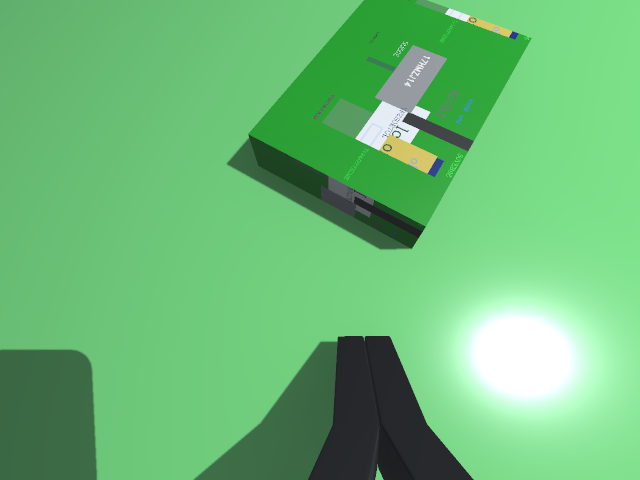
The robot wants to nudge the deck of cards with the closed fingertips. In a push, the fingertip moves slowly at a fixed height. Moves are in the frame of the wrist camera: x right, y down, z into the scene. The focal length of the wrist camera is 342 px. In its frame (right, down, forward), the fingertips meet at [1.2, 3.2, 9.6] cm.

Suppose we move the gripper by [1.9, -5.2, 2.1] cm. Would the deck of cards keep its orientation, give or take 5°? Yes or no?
No

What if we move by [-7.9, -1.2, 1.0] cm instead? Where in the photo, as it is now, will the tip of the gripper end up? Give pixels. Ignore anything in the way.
[104, 304]

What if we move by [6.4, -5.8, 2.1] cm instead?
[543, 164]
